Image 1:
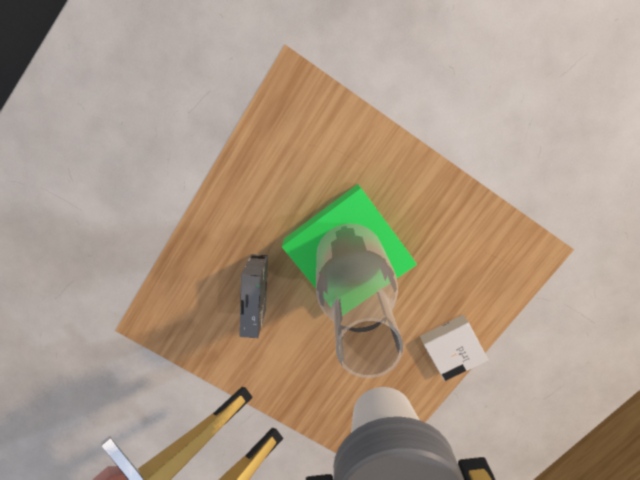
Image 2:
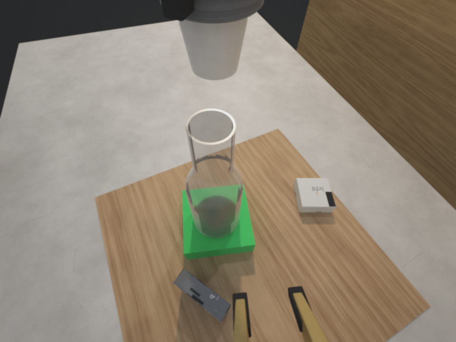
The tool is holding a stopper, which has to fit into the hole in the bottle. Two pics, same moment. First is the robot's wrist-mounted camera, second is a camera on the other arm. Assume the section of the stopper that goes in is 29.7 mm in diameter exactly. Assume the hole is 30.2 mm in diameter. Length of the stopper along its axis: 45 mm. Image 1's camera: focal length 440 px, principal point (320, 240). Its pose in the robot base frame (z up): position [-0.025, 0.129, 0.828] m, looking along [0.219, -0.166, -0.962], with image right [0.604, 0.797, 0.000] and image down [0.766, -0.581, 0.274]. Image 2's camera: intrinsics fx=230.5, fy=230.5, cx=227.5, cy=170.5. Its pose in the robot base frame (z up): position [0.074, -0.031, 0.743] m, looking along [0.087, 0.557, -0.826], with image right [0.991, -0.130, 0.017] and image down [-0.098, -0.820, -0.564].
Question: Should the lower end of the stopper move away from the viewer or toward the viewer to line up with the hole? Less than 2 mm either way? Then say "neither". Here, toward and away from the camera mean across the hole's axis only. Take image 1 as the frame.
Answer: Toward

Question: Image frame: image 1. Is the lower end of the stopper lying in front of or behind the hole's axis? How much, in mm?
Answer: 4.3 mm behind

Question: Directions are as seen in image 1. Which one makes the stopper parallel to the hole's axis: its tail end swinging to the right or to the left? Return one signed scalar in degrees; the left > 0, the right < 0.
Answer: 0.0
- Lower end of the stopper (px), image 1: (382, 412)
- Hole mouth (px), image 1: (369, 348)
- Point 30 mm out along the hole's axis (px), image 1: (377, 384)
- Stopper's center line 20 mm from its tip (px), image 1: (389, 448)
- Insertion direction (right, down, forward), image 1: [0.00, -0.27, 0.96]
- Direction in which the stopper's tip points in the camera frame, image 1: [0.00, -0.27, 0.96]
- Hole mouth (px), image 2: (210, 125)
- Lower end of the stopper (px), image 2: (214, 66)
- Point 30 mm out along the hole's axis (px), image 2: (208, 86)
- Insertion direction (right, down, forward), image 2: [-0.02, 0.56, 0.83]
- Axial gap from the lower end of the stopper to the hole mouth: 43.1 mm
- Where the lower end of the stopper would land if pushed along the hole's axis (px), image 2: (216, 127)
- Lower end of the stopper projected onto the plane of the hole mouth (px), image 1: (370, 356)
